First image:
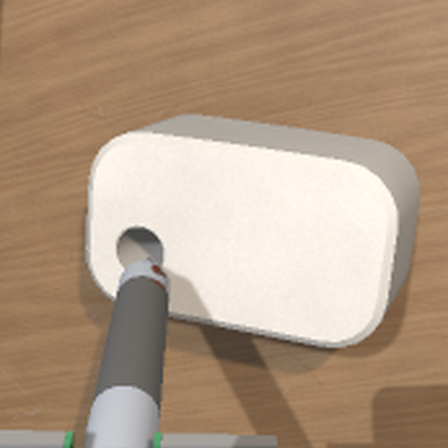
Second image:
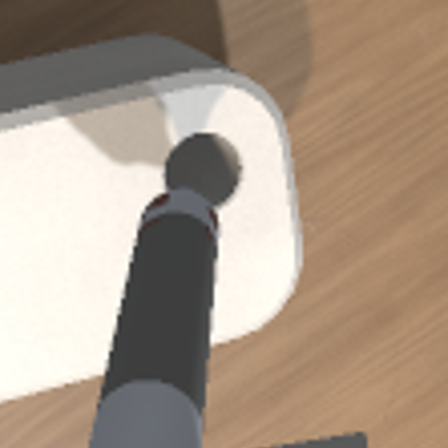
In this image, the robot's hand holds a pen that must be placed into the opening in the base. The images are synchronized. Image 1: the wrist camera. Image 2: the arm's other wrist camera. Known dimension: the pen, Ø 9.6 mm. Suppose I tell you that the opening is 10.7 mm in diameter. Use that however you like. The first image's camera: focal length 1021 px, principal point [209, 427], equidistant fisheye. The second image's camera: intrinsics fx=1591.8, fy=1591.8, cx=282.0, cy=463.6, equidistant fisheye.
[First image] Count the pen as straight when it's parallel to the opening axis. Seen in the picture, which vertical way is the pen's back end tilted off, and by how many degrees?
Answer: Down, 2°

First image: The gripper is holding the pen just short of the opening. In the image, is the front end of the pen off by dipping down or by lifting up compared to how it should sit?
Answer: up

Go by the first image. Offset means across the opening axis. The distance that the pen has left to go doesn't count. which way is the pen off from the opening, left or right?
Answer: right

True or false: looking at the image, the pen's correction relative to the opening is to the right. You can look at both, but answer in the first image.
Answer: False

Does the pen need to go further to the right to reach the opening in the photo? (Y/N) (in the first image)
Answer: N

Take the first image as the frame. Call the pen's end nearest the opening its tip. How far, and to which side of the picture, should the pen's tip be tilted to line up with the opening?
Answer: 20° to the right

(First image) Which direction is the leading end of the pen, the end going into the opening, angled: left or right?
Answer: left
